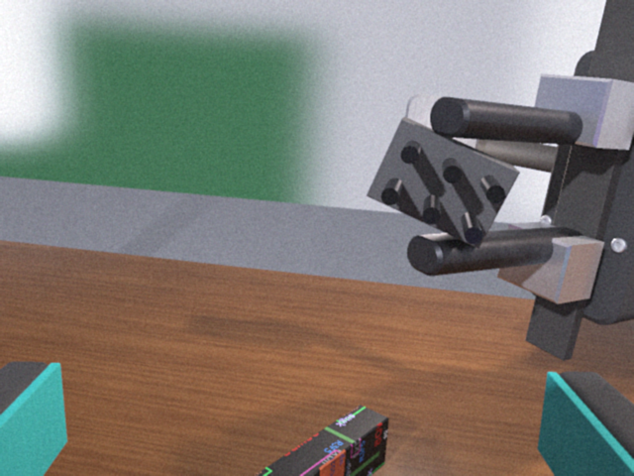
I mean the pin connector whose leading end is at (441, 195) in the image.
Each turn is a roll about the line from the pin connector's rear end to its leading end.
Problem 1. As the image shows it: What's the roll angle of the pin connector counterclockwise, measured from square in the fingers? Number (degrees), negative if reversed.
-16

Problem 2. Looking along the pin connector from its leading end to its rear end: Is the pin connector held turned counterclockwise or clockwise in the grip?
Clockwise

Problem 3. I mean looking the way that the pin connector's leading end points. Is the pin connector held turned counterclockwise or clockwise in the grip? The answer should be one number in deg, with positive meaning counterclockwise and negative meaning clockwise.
16

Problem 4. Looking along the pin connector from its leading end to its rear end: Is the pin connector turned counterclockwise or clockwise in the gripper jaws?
Clockwise
